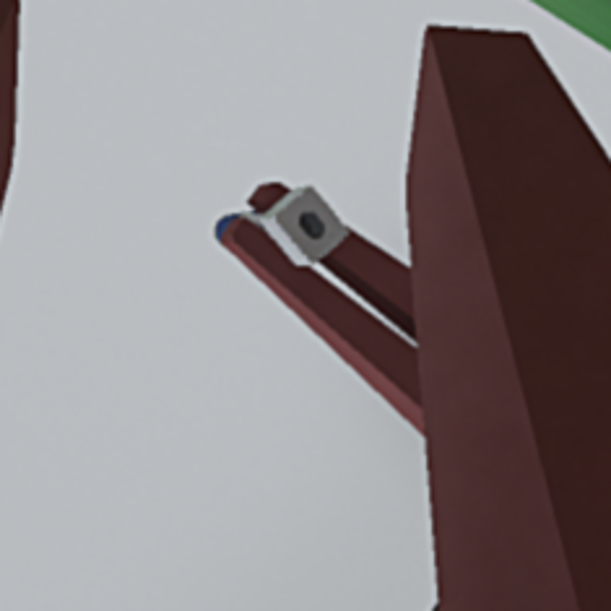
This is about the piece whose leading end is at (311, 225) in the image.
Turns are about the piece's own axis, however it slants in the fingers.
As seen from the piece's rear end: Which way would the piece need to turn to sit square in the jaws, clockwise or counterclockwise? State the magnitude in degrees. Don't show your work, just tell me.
clockwise, 12°
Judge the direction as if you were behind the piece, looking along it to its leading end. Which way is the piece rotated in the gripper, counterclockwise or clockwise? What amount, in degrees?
counterclockwise, 12°
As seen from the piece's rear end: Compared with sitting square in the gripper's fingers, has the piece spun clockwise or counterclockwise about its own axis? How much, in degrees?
counterclockwise, 12°
